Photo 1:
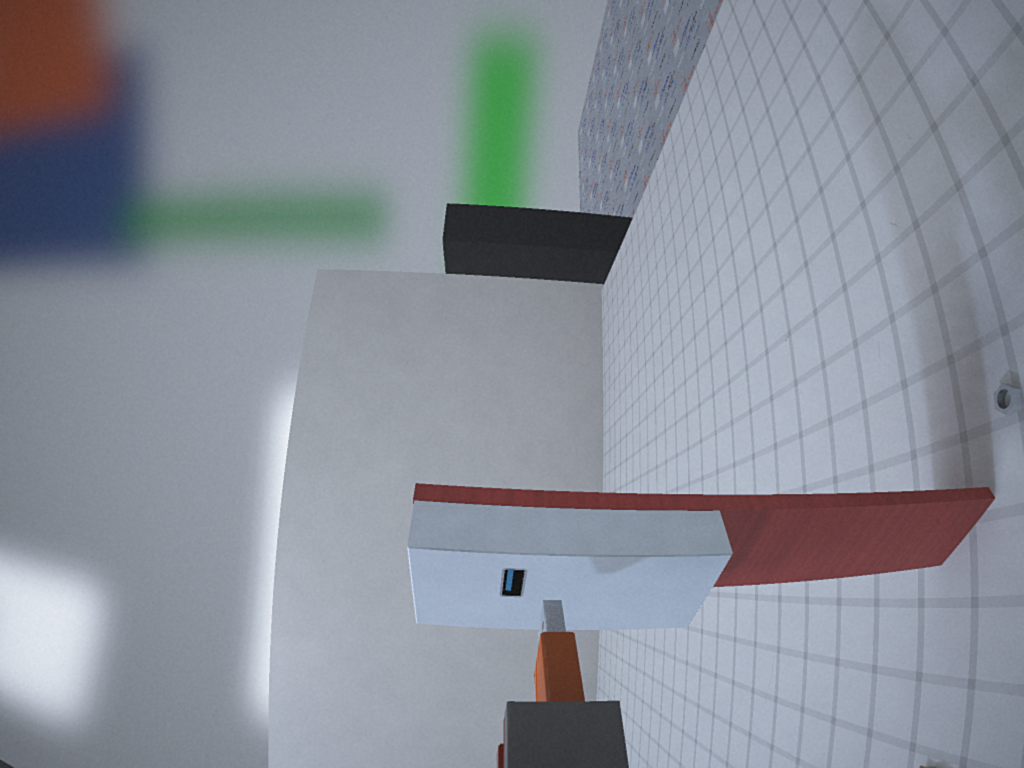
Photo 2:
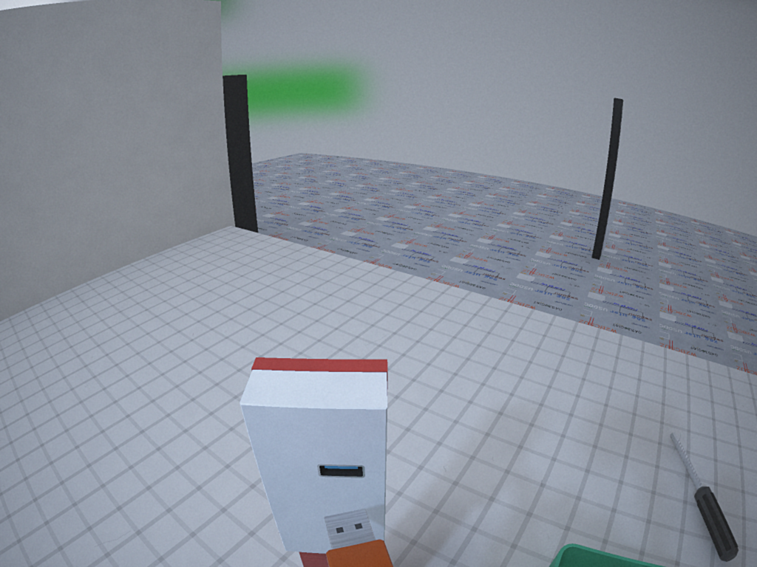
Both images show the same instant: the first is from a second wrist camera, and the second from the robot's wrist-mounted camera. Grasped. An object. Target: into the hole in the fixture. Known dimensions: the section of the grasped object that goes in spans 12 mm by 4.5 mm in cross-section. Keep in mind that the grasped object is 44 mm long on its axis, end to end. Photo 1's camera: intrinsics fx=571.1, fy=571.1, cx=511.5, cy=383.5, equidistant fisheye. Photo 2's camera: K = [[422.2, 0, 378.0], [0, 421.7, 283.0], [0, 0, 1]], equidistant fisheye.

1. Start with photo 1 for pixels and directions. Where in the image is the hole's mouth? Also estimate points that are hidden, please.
(513, 583)

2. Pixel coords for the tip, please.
(549, 617)

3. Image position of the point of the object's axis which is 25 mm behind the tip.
(558, 698)

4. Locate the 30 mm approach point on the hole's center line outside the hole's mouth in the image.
(513, 692)

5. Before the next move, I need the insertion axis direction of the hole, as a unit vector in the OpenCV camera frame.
[0.00, -0.61, 0.79]

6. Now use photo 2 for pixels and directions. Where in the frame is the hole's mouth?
(341, 471)

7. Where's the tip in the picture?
(345, 516)

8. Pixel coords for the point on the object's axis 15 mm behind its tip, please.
(357, 559)

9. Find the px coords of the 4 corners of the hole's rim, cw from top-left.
(319, 465), (362, 466), (363, 476), (320, 475)

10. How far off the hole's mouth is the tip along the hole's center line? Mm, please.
10.3 mm

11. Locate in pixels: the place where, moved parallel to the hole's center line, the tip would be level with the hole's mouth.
(346, 488)

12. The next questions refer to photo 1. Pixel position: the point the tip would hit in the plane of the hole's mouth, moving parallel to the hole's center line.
(548, 581)

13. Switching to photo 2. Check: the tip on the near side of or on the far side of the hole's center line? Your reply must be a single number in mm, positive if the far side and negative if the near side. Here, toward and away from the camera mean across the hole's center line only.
8.5

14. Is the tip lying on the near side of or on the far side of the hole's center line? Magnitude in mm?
Far side, 8.5 mm

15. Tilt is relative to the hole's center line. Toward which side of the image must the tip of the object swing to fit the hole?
Right

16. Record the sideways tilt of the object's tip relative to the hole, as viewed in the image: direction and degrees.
Left, 16°

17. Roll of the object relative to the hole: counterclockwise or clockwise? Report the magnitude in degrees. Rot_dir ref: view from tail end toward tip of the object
0°

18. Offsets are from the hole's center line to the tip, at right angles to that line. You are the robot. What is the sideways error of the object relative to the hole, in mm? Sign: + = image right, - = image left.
+2.0 mm

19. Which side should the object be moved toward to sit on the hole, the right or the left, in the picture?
left

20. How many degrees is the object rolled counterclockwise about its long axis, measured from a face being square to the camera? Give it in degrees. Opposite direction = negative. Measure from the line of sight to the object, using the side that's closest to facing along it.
-5

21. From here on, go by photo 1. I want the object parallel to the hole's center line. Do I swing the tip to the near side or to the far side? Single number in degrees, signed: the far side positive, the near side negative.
-16

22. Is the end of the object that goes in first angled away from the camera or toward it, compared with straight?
away

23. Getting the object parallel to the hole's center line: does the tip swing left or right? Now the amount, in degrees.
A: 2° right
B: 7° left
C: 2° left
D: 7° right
A

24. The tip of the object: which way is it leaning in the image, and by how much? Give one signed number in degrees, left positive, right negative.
2°

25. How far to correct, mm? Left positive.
8.8 mm

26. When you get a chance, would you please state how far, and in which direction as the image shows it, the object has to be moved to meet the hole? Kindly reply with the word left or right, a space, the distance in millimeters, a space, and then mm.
left 8.8 mm
